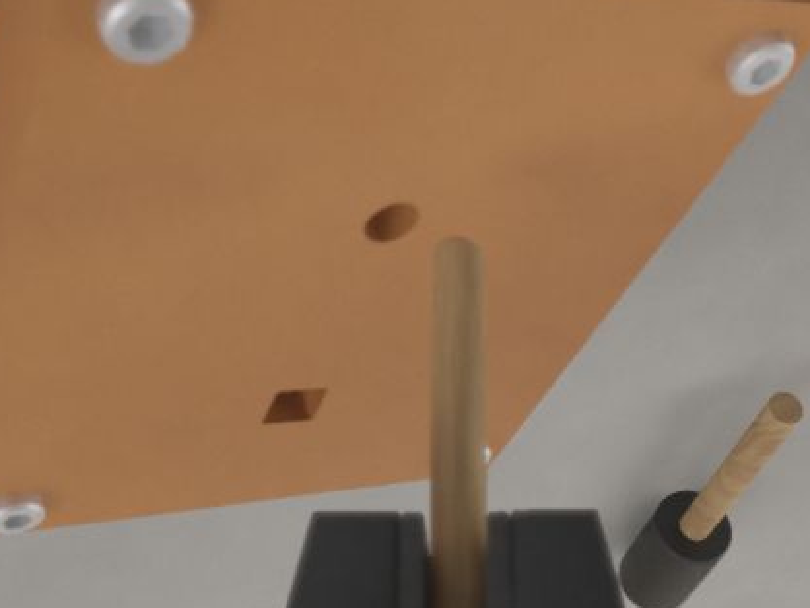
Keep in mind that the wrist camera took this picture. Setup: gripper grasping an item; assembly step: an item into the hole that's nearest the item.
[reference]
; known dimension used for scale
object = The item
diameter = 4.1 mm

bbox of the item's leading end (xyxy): [438, 236, 475, 257]
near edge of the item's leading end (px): (453, 236)
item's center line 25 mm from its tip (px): (458, 553)
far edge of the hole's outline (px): (398, 238)
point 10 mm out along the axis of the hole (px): (435, 323)
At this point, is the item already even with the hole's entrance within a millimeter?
no
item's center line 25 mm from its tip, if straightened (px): (581, 529)
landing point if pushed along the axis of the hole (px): (419, 162)
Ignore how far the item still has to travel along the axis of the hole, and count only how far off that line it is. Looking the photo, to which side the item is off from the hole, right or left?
Right
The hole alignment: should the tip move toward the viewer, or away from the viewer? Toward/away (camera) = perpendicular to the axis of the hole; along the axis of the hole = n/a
away
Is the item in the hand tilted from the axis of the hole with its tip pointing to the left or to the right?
right
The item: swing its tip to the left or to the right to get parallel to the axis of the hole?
left
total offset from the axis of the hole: 7.1 mm
